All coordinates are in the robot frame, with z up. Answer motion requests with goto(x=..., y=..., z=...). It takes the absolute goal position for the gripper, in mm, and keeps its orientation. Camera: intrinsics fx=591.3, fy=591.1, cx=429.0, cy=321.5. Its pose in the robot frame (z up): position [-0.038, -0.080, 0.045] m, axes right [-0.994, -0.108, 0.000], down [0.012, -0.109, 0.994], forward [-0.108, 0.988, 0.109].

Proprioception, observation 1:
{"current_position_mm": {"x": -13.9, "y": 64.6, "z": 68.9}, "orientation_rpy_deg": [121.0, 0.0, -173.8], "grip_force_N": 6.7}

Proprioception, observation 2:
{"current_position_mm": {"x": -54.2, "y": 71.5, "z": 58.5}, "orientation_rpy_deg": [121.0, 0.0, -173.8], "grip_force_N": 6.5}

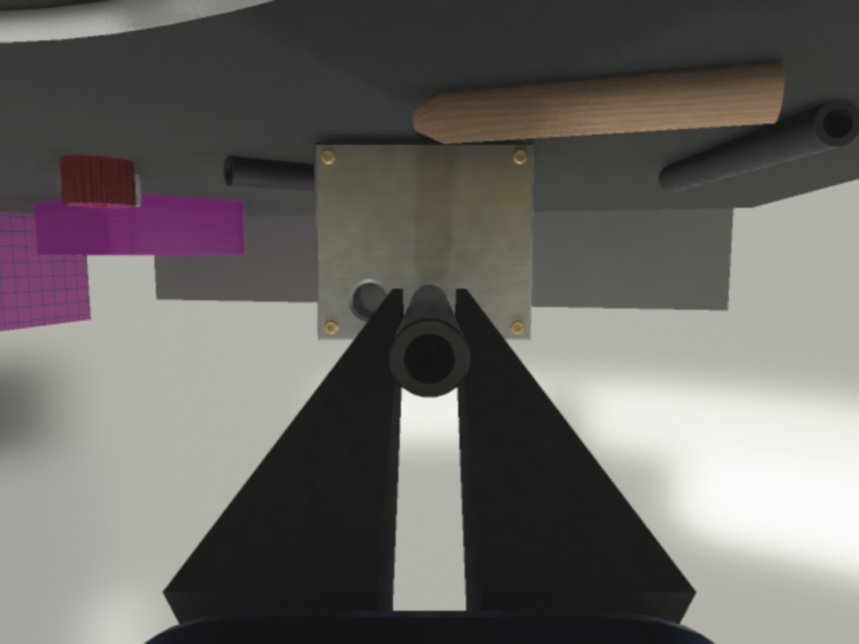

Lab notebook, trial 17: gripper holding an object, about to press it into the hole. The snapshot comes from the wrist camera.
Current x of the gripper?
-54.2 mm
